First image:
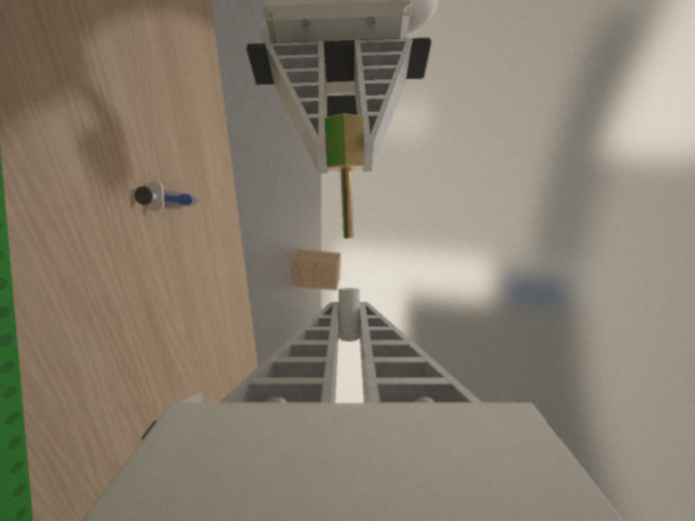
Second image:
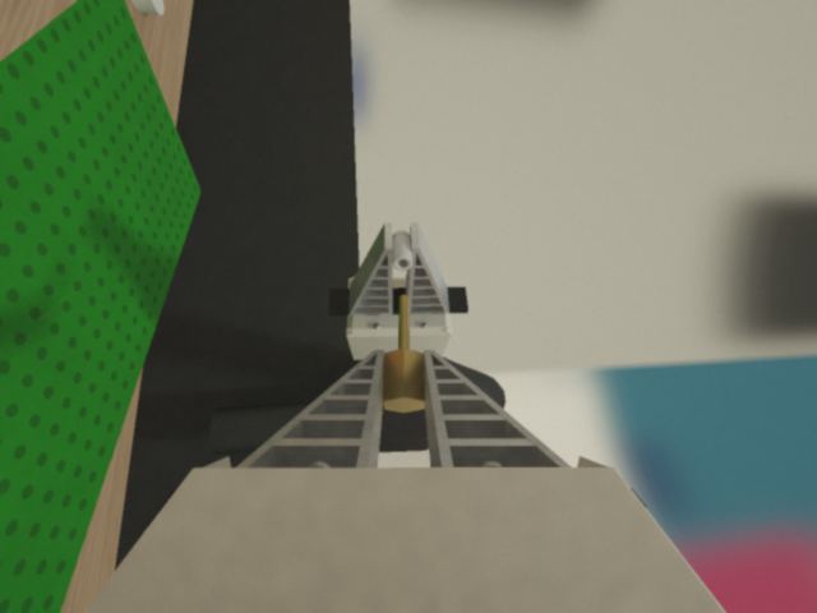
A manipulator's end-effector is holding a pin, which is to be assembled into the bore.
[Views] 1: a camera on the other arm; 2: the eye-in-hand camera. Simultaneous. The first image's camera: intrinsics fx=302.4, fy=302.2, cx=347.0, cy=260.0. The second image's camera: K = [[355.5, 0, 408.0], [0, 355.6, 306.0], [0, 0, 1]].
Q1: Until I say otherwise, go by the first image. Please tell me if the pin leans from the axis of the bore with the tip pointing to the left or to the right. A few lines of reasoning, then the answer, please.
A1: Tip at [348, 238]
50 mm back along its center line: [343, 125]
If it were straight, that would be at [348, 131]
The difference has a component of 4.5 px to the left
At about 2.19 px/mm, that's 4.5 / 2.19 = 2.1 mm
Its rear end leans asin(2.1 / 50) = 2° that way, so its tip points to the right
=> right

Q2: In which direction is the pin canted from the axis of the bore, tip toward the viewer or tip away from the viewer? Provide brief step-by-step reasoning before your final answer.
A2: Tip at [348, 238]
50 mm back along its center line: [343, 125]
If it were straight, that would be at [348, 131]
The difference has a component of 7.4 px toward the viewer
At about 0.95 px/mm, that's 7.4 / 0.95 = 7.8 mm
Its rear end leans asin(7.8 / 50) = 9° that way, so its tip points away from the viewer
=> away

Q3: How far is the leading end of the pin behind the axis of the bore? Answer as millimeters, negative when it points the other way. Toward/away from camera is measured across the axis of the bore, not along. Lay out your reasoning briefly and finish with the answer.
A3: The first image: tip at [348, 238], bore at [349, 288]
The second image: tip at [404, 298], bore at [402, 264]
Let g be the gap along the axis, d the offset away from the first image's camera, and s the offset to the right in the first image
s ≈ -0.3 mm
In the first image it looks 23.7 mm out along the axis: 1.0 g + 0.09 d = 23.7
In the second image it looks 16.1 mm out along the axis: 0.64 g - 0.77 d + 0.05 s = 16.1
Solving: g = 23.8 mm, d = -1.1 mm
=> -1.1
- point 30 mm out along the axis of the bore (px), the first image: [349, 225]
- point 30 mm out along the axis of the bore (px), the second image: [405, 305]
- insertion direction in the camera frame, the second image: [-0.05, -0.73, 0.69]
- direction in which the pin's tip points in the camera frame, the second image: [-0.01, -0.82, 0.57]
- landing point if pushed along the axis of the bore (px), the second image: [402, 265]
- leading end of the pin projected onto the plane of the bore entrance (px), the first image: [348, 288]
